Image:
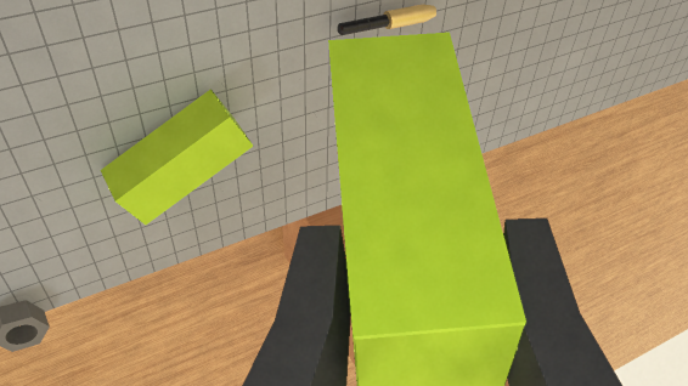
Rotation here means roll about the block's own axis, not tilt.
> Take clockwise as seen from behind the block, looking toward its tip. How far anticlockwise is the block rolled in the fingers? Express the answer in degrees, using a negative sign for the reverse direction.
-4
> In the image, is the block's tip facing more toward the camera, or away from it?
away
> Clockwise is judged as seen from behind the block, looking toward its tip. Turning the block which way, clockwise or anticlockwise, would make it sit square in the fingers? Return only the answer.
anticlockwise
